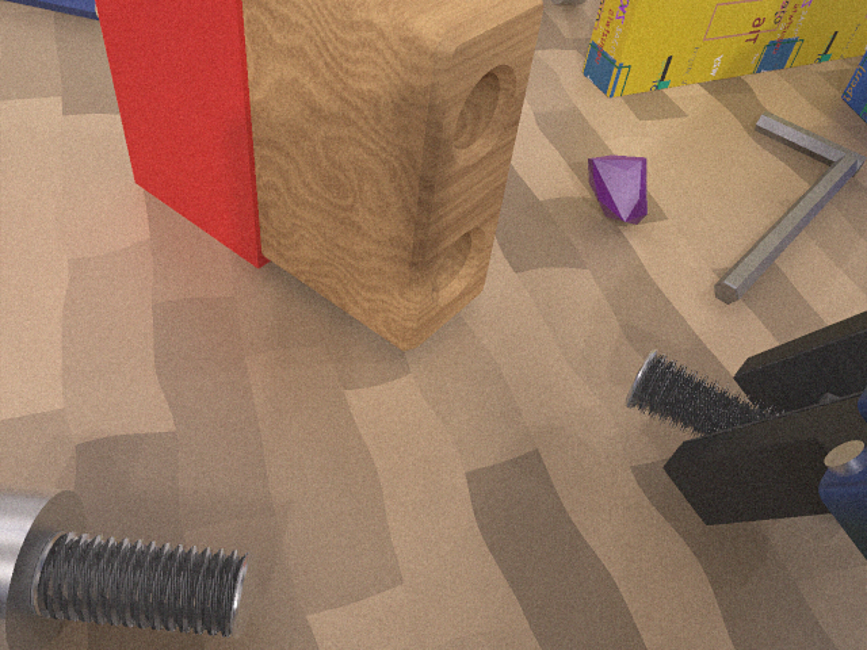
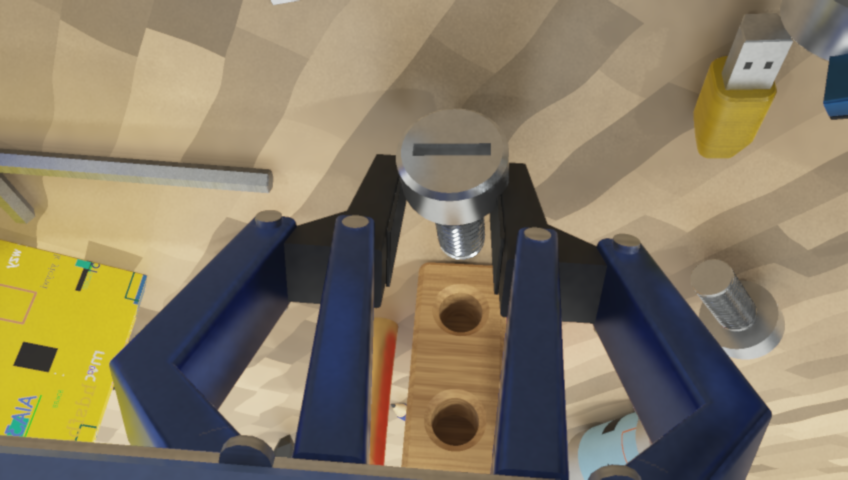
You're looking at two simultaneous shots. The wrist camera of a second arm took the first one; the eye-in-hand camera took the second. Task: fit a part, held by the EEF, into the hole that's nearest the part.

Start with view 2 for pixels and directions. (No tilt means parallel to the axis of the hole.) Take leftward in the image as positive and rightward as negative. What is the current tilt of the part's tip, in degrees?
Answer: -4°

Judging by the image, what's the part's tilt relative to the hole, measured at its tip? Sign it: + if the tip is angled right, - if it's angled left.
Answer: 4°

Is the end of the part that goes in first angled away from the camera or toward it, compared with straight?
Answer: away

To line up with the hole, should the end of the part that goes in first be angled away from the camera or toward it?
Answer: toward

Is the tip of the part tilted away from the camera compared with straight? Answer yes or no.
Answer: yes
